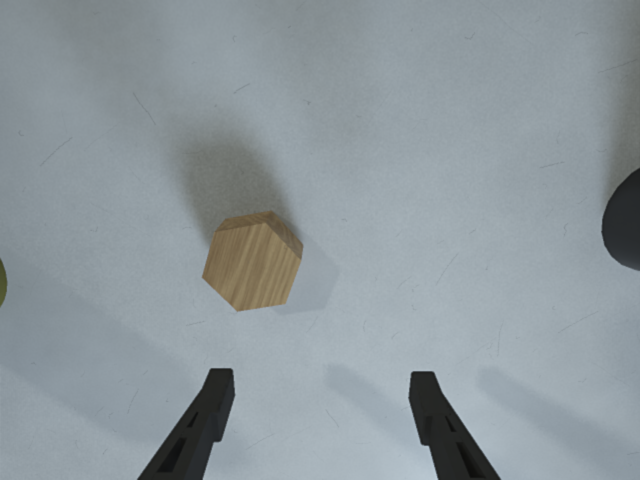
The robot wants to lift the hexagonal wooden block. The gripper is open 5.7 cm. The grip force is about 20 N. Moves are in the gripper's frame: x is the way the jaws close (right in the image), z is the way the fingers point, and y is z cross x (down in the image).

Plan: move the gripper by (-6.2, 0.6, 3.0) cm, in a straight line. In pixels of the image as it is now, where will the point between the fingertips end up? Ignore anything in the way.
(169, 343)

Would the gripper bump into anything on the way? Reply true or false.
false
